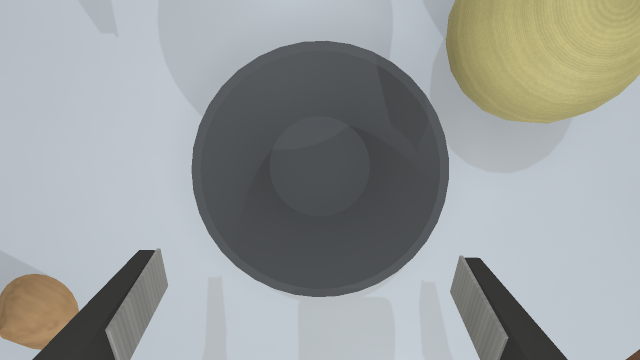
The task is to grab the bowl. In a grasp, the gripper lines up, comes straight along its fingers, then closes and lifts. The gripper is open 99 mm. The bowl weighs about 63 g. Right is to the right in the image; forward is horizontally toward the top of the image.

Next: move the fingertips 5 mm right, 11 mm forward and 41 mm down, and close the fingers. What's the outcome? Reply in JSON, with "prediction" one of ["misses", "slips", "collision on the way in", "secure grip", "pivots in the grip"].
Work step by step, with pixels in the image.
Open fingertips: (212, 209) and (431, 214)
Their height above the table: 15 mm
Way in: clear.
The fingers overlap it by 25 mm from their tips.
Width at the pads: 91 mm
Once gripped, the pads press on it about 30° from head-on.
Weight: about 63 g
Center of mass: (320, 169)
The pads can hold that.
Answer: {"prediction": "secure grip"}

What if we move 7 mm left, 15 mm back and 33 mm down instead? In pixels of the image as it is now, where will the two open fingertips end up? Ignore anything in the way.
(182, 273) and (409, 278)

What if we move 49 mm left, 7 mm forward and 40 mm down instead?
(88, 220) and (311, 225)

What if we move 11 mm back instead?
(166, 299) and (452, 305)

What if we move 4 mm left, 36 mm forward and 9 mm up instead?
(131, 163) and (456, 172)

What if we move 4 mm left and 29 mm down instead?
(184, 242) and (419, 247)

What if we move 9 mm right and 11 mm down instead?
(200, 256) and (466, 262)

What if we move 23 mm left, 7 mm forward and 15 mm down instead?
(117, 236) and (379, 242)
